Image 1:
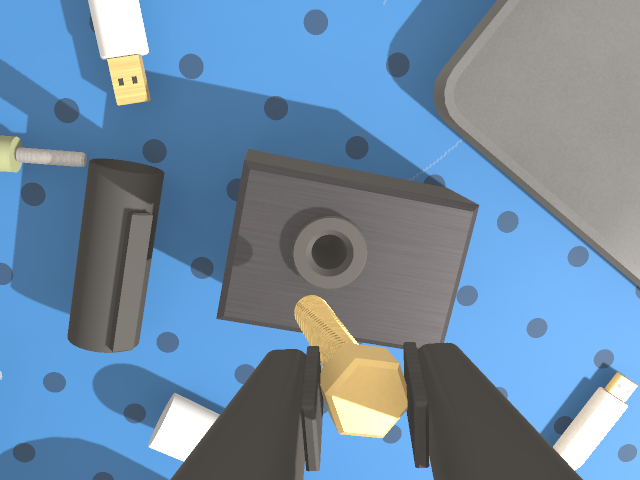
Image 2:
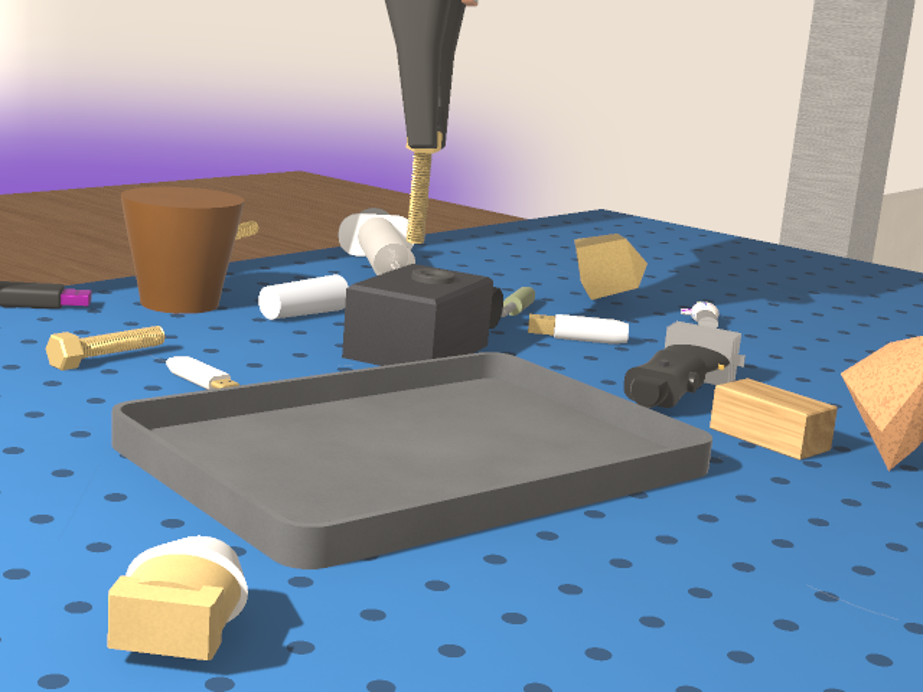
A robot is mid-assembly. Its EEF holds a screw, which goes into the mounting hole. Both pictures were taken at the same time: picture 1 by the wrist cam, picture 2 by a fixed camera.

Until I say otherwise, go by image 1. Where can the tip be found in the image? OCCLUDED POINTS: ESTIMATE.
(310, 311)

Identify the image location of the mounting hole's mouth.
(329, 253)

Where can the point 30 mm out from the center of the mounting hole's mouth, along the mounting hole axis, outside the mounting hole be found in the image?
(344, 291)

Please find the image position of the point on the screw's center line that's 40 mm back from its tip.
(357, 380)

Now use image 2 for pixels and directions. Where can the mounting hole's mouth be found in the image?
(433, 273)

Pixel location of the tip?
(415, 241)

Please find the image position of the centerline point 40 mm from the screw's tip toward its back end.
(423, 149)

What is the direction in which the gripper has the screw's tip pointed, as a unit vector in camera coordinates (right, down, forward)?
[-0.10, 0.92, 0.39]

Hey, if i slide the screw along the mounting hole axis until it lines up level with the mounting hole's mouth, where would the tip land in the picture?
(413, 267)

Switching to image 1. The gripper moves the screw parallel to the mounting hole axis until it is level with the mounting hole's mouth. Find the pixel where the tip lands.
(307, 295)

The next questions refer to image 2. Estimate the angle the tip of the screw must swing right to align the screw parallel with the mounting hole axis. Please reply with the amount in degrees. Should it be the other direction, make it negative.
1

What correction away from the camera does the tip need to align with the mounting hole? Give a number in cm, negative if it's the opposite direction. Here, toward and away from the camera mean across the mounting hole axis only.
-0.8

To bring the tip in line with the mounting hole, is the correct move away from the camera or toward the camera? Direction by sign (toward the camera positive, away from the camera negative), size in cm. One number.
0.8

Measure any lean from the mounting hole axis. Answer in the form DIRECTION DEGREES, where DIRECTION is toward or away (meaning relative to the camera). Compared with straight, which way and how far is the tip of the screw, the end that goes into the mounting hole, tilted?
away 8

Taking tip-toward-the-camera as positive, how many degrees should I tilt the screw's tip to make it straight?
8 degrees
